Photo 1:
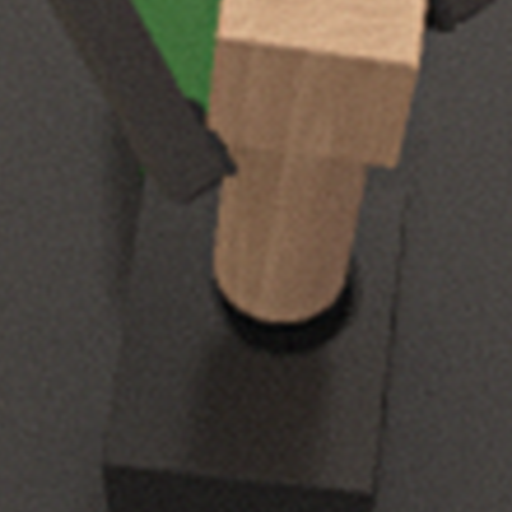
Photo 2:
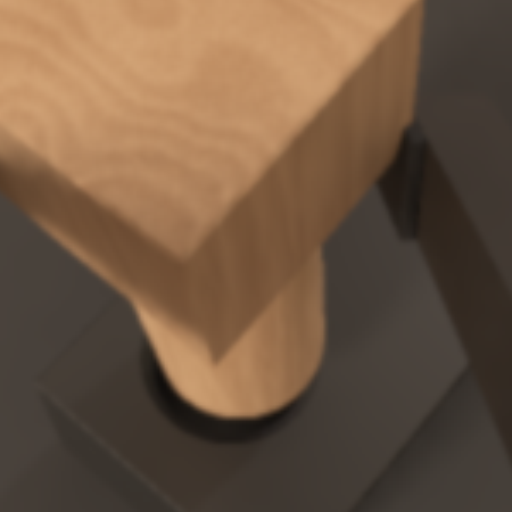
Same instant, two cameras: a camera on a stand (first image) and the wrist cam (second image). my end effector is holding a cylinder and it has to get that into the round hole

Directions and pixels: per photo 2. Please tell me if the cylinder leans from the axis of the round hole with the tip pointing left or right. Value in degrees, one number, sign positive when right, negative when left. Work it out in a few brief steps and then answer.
Tip at [241, 339]
50 mm back along its center line: [216, 234]
If it were straight, that would be at [254, 231]
The difference has a component of 37.3 px left
At about 7.16 px/mm, that's 37.3 / 7.16 = 5.2 mm
Its upper end leans asin(5.2 / 50) = 6° that way, so its tip points right
=> 6
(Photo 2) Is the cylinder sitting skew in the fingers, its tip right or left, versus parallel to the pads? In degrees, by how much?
right, 9°
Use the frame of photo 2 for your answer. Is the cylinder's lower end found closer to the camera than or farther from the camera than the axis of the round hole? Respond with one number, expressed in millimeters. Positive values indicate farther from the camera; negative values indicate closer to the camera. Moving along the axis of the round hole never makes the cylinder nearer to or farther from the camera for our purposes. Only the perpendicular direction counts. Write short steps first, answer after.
Photo 2: tip at [241, 339], round hole at [230, 356]
Photo 1: tip at [279, 266], round hole at [287, 290]
Let g be the gap along the axis, d the offset away from photo 2's camera, and s the offset to the right in photo 2
s ≈ 1.7 mm
In photo 2 it looks 3.3 mm out along the axis: 0.29 g + 0.96 d - 0.01 s = 3.3
In photo 1 it looks 5.2 mm out along the axis: 0.44 g - 0.79 d - 0.43 s = 5.2
Solving: g = 12.8 mm, d = -0.4 mm
=> -0.4
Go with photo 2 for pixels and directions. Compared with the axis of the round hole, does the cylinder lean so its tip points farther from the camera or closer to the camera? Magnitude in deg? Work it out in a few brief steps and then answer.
If it were straight, the cylinder would be seen about 18° from end-on
It's seen about 18° from end-on
Its upper end leans 18 - 18 = 0°
=> 0°
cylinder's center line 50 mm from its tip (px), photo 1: [300, 141]
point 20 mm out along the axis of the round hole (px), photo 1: [287, 249]
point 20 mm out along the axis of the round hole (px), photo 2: [233, 323]
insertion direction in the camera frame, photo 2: [0.04, 0.48, 0.88]
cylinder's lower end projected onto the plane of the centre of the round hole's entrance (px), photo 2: [239, 359]
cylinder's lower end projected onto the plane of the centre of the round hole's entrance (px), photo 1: [279, 292]
